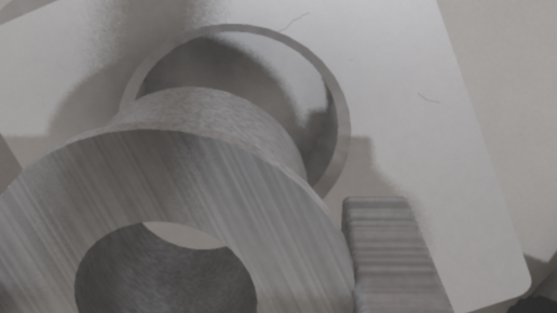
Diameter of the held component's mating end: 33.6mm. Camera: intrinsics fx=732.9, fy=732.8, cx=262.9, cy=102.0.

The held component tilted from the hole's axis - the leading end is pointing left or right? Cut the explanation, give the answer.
Right
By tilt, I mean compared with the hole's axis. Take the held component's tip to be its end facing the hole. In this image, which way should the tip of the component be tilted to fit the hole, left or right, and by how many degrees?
Left, 3 degrees
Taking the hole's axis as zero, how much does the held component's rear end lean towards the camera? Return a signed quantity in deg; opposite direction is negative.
-1
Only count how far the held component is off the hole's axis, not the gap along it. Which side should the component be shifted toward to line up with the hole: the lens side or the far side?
the lens side
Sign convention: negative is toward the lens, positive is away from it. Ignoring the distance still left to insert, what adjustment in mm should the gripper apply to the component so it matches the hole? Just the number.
-3.2
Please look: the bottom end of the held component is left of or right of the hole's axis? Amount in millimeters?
Left, 4.6 mm
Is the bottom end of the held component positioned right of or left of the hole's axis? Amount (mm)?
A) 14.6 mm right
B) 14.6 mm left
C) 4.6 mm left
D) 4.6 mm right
C
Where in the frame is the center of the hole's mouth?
[234, 135]
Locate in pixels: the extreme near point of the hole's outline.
[249, 37]
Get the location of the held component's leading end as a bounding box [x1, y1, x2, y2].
[89, 86, 307, 279]
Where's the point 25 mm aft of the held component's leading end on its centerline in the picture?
[167, 293]
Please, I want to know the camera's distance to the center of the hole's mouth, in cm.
12.3 cm
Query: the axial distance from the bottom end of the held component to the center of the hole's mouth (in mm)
13.4 mm
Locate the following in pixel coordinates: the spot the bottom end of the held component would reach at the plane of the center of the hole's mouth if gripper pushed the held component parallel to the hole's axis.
[204, 148]
